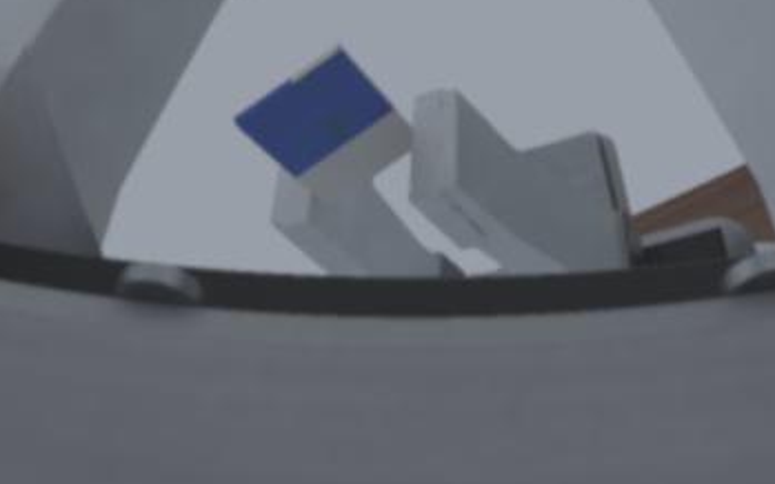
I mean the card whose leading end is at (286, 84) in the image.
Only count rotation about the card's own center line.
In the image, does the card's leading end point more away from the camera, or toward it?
Toward
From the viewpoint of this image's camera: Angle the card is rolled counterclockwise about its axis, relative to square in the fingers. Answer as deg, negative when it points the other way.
27
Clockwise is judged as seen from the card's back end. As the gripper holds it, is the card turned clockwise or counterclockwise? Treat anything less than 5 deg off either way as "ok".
Clockwise
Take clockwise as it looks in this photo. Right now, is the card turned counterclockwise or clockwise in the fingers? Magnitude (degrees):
27 deg counterclockwise
